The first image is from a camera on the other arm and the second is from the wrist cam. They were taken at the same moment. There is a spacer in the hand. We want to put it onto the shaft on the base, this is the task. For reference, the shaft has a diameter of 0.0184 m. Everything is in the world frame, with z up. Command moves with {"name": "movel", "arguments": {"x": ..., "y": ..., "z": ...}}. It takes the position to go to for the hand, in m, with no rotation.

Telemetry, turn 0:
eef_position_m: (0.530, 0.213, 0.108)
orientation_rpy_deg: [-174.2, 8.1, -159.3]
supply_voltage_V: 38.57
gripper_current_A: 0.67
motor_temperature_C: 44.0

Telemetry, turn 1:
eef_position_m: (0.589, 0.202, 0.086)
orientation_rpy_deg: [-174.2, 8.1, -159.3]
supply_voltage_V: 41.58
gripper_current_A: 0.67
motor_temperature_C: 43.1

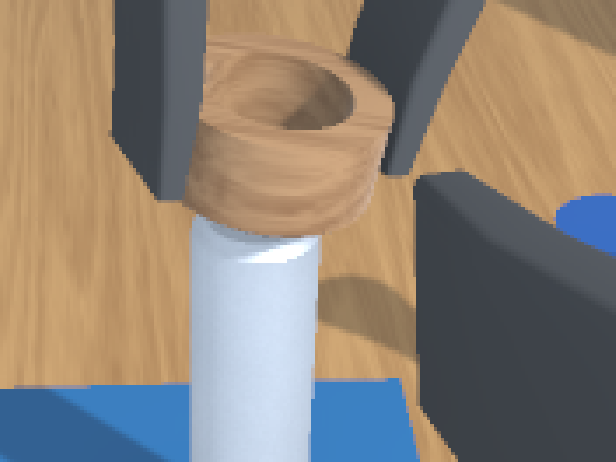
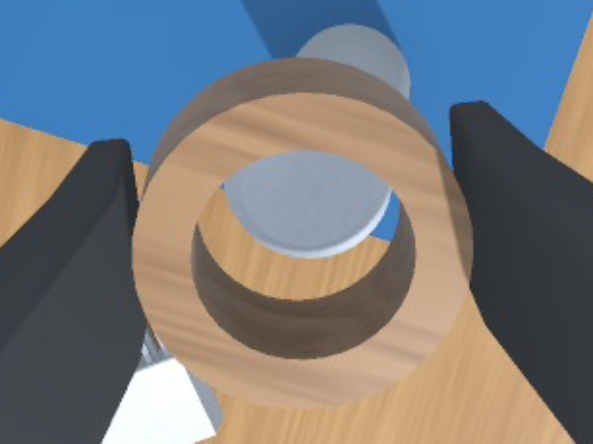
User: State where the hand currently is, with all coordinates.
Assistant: (0.589, 0.202, 0.086)

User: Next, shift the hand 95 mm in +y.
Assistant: {"name": "movel", "arguments": {"x": 0.589, "y": 0.297, "z": 0.086}}

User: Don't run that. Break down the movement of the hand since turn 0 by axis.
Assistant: (0.059, -0.011, -0.022)
